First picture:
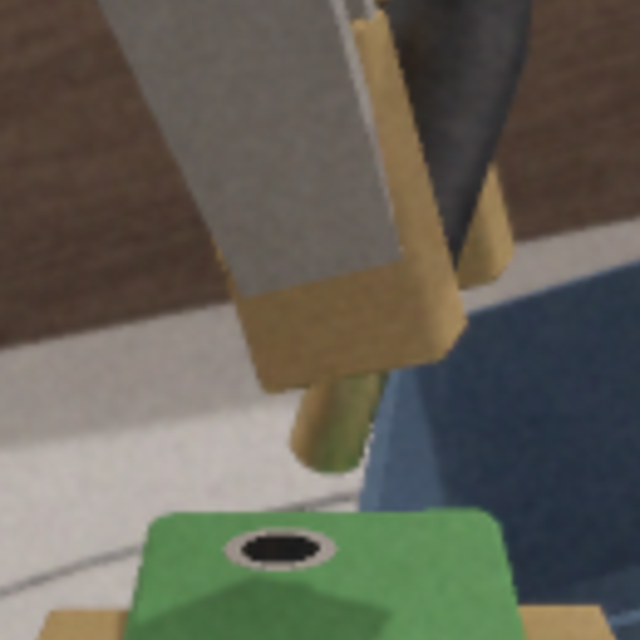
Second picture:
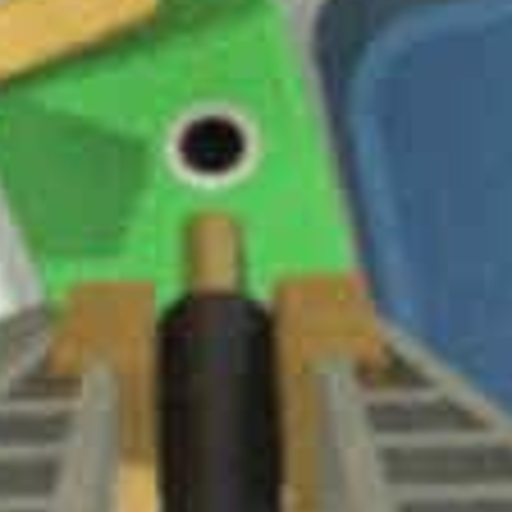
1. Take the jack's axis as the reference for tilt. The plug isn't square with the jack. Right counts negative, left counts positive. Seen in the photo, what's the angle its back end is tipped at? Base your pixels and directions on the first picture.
-16°

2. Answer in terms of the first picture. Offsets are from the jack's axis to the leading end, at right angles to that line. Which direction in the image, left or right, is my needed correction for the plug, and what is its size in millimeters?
Left, 3.1 mm

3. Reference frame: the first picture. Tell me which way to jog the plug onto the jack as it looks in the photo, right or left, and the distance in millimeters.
Left, 3.1 millimeters

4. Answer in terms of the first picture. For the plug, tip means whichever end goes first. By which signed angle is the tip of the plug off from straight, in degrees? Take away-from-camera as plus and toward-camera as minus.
+7°

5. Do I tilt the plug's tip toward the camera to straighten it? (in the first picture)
Yes.

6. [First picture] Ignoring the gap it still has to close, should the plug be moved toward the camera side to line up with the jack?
No
